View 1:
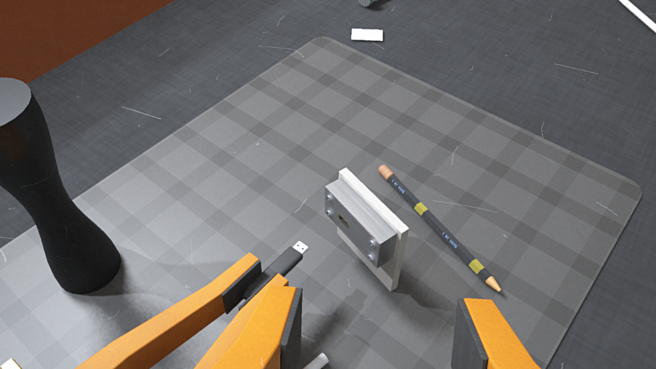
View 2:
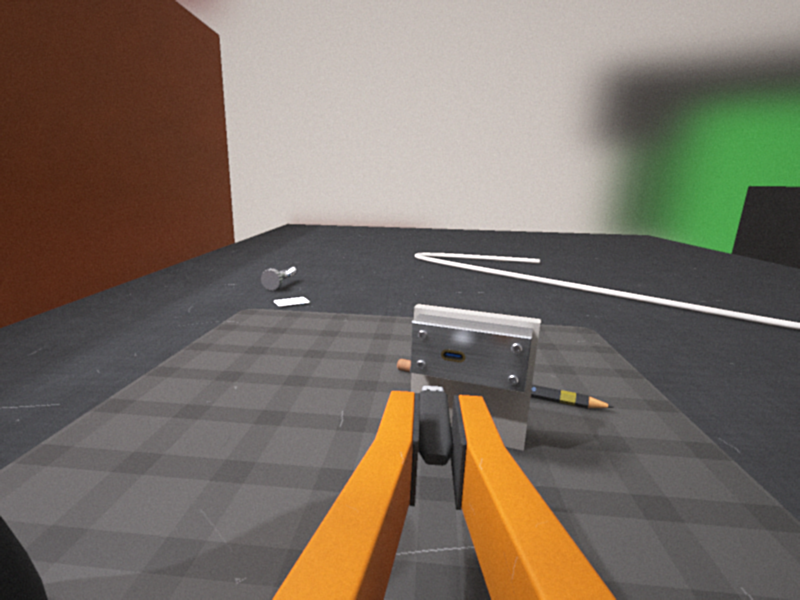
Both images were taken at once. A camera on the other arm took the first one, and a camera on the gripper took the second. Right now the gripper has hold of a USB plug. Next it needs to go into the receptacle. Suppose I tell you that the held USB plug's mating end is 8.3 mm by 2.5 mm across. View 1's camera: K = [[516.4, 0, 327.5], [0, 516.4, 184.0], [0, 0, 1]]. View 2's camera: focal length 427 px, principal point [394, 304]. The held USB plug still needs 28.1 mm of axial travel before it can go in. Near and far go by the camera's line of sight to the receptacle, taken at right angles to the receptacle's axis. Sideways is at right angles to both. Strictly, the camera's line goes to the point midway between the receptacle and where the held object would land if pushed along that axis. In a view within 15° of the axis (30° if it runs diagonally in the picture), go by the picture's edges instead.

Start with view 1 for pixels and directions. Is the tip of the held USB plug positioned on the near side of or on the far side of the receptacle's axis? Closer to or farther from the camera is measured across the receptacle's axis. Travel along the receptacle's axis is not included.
far side
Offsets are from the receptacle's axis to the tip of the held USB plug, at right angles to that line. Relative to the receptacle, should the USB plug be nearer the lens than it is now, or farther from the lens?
Nearer
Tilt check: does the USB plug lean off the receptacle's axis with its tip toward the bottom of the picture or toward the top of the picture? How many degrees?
12° up
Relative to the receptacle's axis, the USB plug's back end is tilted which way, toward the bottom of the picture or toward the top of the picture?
down
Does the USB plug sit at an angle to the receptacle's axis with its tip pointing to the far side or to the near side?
far side
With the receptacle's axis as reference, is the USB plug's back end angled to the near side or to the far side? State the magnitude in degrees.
10° to the near side
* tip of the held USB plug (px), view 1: [304, 244]
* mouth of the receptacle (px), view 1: [343, 221]
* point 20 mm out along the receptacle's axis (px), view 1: [317, 237]
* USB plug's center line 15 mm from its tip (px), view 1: [287, 260]
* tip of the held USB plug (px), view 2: [432, 389]
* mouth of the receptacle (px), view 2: [453, 355]
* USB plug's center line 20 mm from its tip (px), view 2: [433, 413]
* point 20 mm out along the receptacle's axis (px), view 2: [443, 373]
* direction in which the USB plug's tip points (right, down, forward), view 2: [0.07, -0.23, 0.97]
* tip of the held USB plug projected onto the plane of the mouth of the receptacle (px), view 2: [448, 362]
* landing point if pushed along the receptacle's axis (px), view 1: [341, 222]
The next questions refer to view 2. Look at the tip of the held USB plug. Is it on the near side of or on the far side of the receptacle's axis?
far side
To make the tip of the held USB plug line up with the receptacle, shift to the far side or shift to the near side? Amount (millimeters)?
4.0 mm to the near side
